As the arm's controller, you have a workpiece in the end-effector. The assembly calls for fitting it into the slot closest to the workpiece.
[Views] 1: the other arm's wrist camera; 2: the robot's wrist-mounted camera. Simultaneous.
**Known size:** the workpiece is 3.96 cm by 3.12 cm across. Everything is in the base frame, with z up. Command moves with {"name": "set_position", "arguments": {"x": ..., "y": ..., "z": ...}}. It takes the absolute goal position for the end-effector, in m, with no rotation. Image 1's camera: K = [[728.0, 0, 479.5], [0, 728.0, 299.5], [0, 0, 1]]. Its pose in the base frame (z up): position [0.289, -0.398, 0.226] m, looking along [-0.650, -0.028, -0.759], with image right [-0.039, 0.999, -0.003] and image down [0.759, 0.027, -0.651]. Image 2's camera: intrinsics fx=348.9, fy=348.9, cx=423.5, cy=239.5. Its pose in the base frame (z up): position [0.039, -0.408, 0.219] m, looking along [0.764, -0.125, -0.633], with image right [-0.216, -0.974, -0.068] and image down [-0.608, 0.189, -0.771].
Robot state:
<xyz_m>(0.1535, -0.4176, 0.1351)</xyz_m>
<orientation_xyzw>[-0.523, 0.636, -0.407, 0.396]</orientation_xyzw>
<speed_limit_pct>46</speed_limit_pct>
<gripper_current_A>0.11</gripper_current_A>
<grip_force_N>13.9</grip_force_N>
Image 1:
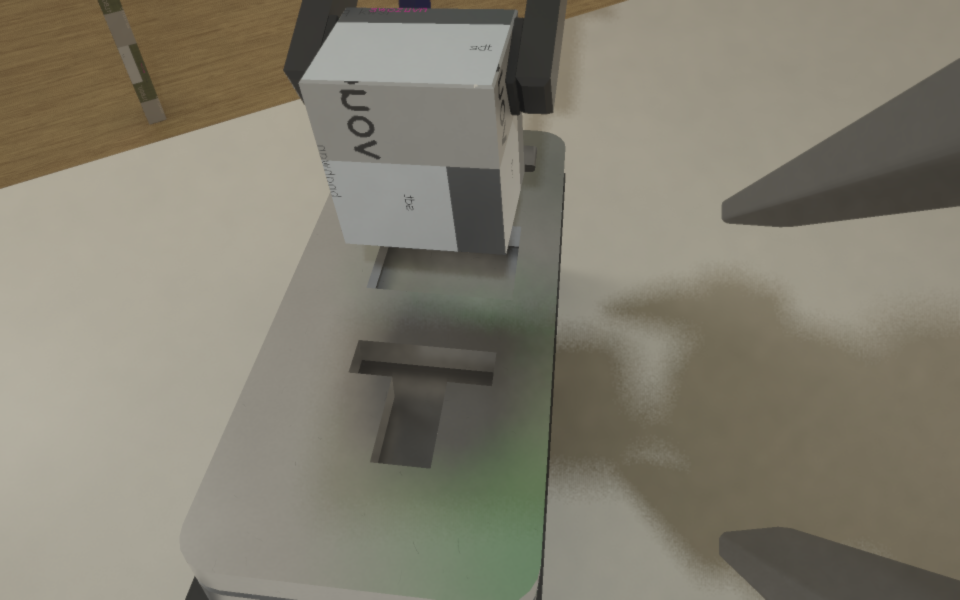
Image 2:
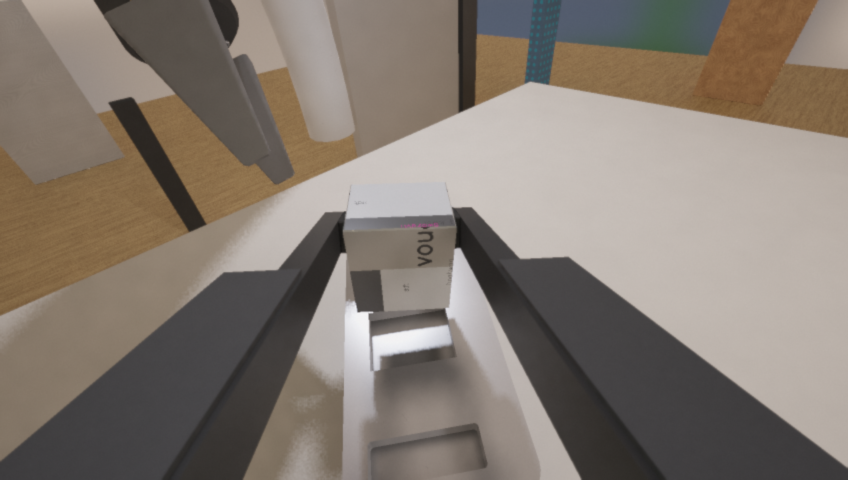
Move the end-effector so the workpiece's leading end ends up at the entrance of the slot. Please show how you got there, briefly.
Now at (0.1535, -0.4176, 0.1351)
Move by (-0.0086, 0.0007, -0.0263)
x: 0.1535 - 0.0086 = 0.1449
y: -0.4176 + 0.0007 = -0.4169
z: 0.1351 - 0.0263 = 0.1088
Answer: {"name": "set_position", "arguments": {"x": 0.1449, "y": -0.4169, "z": 0.1088}}
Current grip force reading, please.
13.9 N
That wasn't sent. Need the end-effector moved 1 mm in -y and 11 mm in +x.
{"name": "set_position", "arguments": {"x": 0.1645, "y": -0.4186, "z": 0.1351}}
